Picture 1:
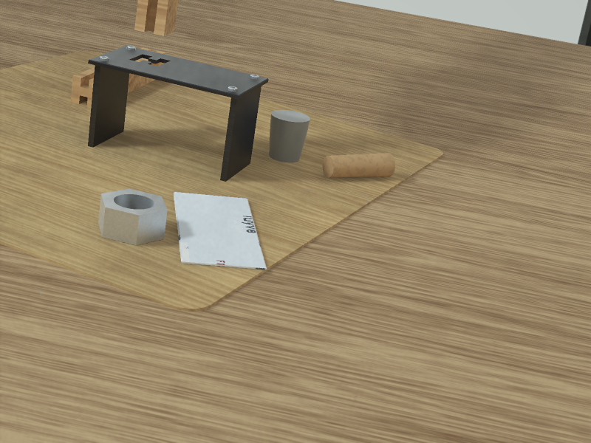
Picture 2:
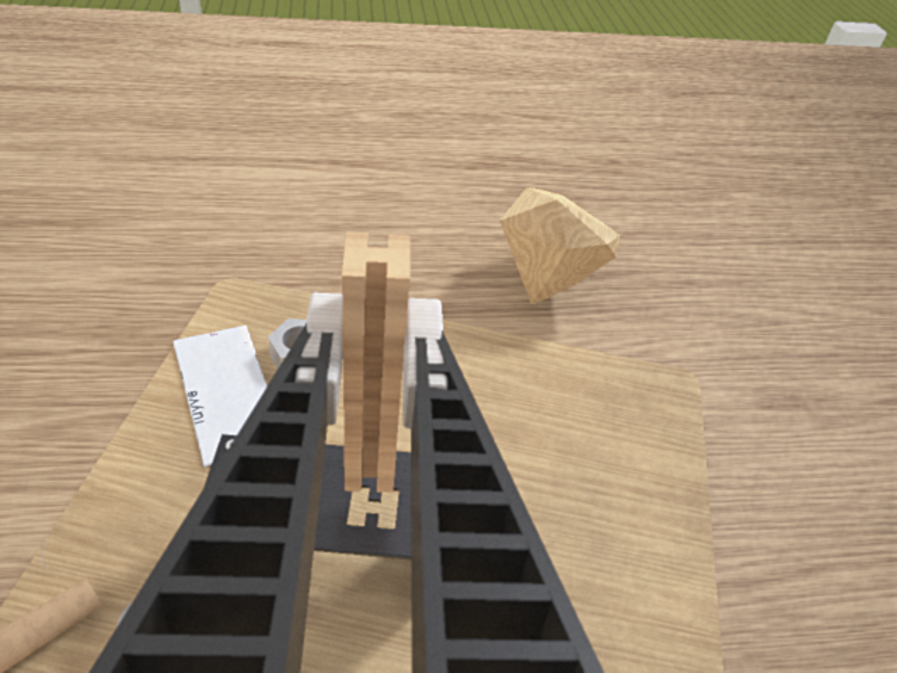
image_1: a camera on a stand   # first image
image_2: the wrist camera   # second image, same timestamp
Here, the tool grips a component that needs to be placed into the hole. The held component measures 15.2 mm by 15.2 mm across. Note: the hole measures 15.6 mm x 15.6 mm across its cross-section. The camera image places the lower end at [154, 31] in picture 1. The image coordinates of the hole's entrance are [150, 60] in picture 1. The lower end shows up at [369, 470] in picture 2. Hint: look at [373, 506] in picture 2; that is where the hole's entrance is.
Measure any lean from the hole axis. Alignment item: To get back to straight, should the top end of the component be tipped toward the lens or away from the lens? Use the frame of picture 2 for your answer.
The top end should be tipped 2.9° away from the lens.

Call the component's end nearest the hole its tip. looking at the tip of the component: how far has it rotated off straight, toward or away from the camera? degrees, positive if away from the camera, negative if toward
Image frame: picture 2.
+2.9°

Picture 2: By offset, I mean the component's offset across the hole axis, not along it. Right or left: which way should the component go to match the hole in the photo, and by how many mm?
Right, 1.7 mm

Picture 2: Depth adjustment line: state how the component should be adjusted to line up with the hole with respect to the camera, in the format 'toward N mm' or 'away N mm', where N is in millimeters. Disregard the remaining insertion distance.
toward 3.0 mm

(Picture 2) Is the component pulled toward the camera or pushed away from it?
pushed
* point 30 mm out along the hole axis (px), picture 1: [156, 0]
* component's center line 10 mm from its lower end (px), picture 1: [156, 10]
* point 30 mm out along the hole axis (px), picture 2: [376, 451]
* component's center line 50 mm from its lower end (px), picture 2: [373, 371]
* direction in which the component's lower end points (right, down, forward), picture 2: [-0.09, 0.68, 0.73]
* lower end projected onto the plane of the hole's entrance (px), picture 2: [368, 498]
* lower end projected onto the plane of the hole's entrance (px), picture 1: [151, 62]
